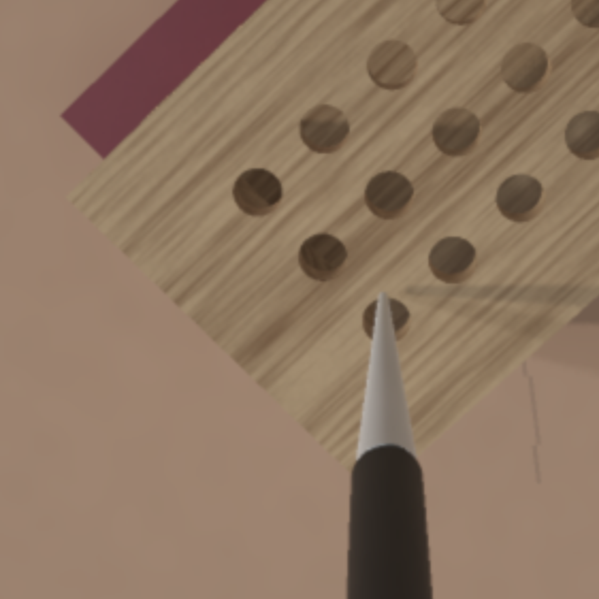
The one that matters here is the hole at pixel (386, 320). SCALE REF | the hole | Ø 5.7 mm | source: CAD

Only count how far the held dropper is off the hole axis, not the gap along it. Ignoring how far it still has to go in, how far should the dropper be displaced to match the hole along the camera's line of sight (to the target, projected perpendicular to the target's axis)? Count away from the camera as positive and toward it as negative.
+4 mm
